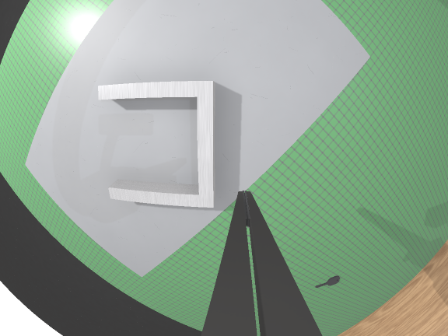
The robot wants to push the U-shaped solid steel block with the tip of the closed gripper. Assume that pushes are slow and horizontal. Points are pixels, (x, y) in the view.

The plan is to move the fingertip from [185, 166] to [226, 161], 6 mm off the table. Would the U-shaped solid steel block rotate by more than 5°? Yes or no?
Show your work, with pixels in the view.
In the view, it goes mostly right.
The center of mass is at [170, 145].
The push's line passes below the center of mass.
Pushing right, below the center of mass, turns it counterclockwise.
Answer: Yes
